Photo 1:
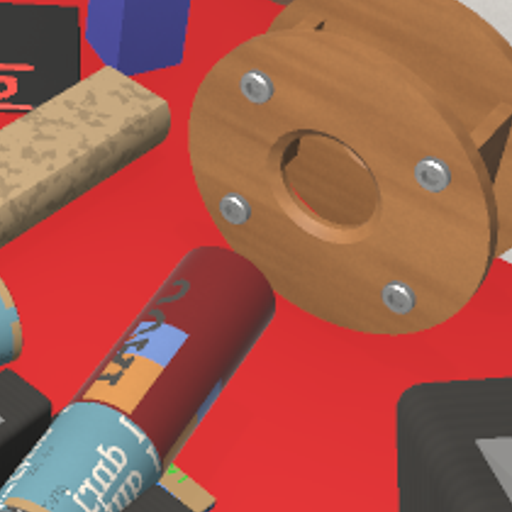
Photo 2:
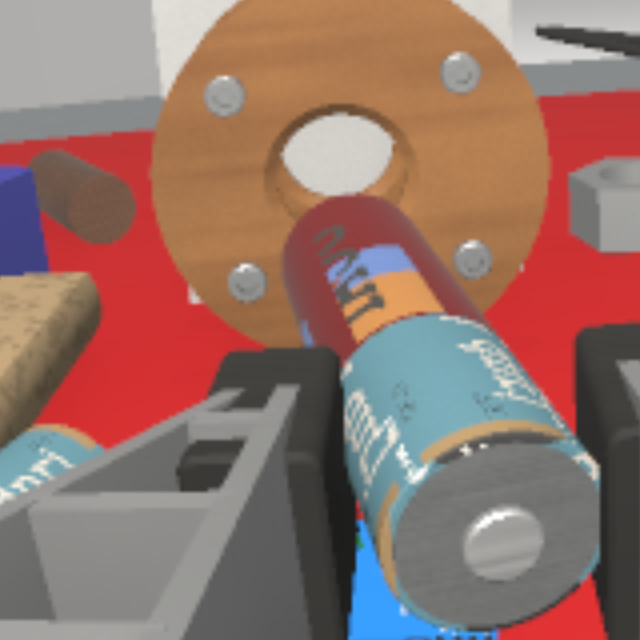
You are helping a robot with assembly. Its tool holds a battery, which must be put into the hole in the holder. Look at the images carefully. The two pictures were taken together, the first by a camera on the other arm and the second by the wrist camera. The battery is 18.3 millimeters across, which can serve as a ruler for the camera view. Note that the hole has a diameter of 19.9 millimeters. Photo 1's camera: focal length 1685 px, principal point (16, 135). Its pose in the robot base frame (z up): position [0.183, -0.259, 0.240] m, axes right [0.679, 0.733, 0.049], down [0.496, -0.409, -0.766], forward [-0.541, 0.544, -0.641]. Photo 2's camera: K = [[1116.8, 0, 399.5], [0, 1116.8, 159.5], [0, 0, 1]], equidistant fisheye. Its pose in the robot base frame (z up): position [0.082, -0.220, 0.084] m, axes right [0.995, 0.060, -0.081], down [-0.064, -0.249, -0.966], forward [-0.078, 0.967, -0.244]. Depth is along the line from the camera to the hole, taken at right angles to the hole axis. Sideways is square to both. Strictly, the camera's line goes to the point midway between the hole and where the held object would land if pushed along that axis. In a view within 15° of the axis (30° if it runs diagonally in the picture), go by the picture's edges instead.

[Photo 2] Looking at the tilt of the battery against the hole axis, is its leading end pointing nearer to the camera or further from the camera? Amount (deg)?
nearer, 1°
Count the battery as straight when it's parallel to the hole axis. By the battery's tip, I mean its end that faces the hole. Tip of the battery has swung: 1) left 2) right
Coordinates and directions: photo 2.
1
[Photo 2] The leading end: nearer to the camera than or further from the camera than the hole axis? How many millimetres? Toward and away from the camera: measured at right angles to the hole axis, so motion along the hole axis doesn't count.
further, 2.6 mm
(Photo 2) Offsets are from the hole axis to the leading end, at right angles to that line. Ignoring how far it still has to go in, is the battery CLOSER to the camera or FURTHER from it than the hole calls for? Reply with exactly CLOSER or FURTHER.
FURTHER
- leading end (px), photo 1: (227, 288)
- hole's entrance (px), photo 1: (323, 187)
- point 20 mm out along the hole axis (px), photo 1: (263, 244)
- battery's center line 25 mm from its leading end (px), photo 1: (159, 380)
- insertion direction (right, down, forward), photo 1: [0.63, -0.48, 0.62]
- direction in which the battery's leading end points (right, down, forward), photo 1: [0.53, -0.54, 0.66]
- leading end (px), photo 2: (352, 261)
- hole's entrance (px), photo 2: (341, 180)
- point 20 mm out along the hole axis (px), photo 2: (346, 217)
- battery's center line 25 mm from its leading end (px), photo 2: (392, 337)
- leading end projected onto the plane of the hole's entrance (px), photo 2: (343, 196)
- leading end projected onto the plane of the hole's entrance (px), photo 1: (321, 198)
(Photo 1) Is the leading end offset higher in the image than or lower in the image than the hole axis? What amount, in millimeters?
lower, 1.2 mm
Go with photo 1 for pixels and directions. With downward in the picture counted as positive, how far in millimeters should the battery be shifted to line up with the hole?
-1.2 mm
